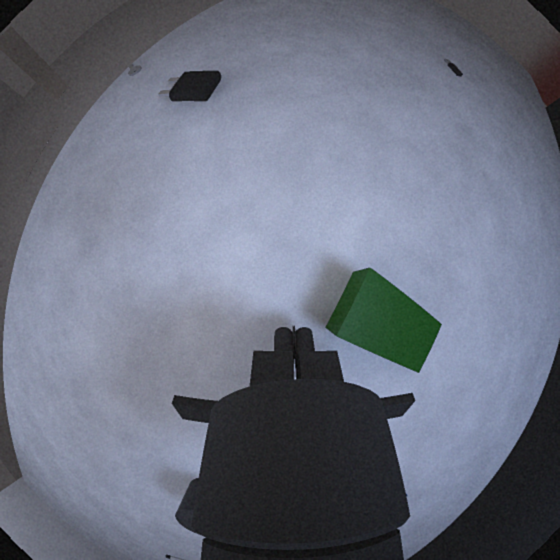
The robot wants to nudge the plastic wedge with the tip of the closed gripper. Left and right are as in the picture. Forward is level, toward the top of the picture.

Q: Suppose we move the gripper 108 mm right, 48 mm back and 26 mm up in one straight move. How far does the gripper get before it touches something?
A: All the way

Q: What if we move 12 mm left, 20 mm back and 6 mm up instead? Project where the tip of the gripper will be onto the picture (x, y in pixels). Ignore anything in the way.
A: [274, 368]

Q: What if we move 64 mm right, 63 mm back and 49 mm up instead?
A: [404, 446]
